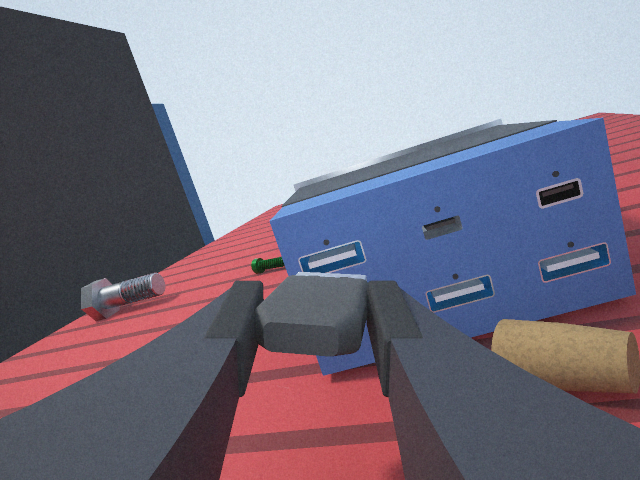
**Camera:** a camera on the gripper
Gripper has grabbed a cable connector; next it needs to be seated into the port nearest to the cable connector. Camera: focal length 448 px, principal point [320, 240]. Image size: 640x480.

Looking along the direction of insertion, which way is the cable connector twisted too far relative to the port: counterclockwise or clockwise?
clockwise

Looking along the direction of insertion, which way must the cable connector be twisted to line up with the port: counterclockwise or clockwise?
counterclockwise

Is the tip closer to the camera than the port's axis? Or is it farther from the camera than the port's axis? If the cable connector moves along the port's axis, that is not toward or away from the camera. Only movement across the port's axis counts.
Farther

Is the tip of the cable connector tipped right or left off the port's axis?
Right

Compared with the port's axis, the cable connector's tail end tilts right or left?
Left

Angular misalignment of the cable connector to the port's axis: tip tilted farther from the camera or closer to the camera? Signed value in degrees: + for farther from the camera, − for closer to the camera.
2

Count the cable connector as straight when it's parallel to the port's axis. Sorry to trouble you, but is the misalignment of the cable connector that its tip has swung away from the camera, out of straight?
Yes
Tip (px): [331, 284]
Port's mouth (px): [332, 259]
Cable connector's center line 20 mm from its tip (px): [320, 304]
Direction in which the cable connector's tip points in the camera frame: [0.17, -0.16, 0.97]
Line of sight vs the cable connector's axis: 17 deg
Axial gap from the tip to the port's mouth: 18.6 mm
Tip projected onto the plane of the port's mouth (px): [333, 267]
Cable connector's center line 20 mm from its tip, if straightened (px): [329, 308]
